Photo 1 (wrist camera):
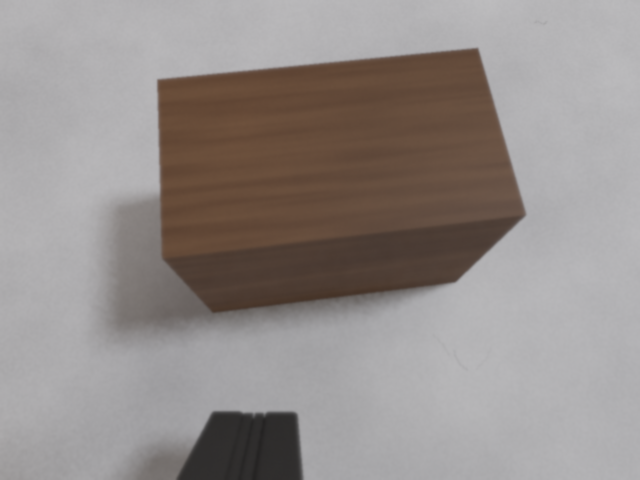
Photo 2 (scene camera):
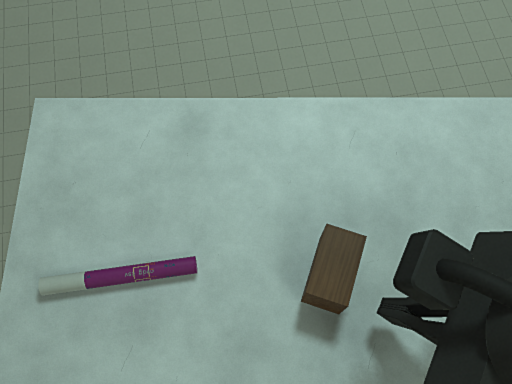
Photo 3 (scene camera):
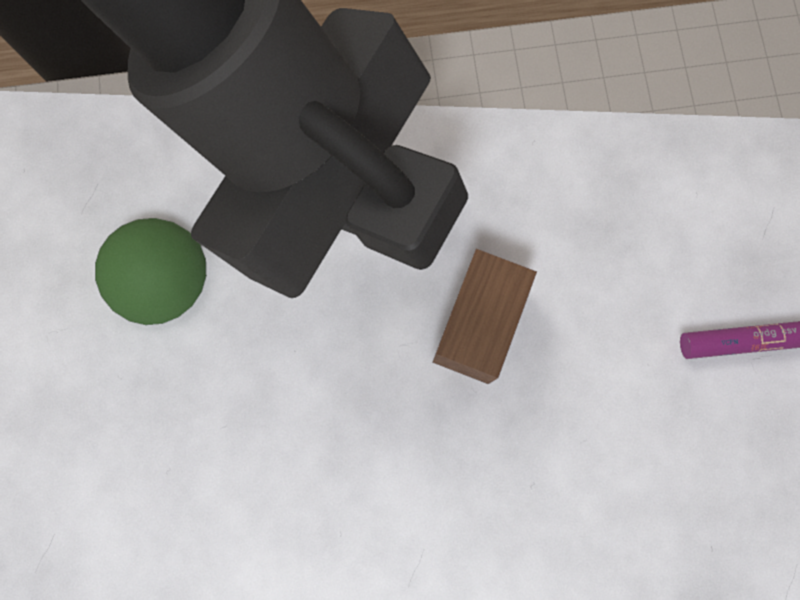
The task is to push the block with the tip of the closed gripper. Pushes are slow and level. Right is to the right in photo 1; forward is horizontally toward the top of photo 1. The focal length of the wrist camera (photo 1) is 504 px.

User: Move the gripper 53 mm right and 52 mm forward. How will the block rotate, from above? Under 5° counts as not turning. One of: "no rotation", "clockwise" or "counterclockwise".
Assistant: counterclockwise

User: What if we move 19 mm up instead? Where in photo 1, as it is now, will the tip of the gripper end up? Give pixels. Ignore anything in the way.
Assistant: (240, 478)

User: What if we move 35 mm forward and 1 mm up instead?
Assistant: (262, 272)

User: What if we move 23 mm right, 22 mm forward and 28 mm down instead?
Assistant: (365, 359)

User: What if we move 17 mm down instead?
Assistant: (263, 459)
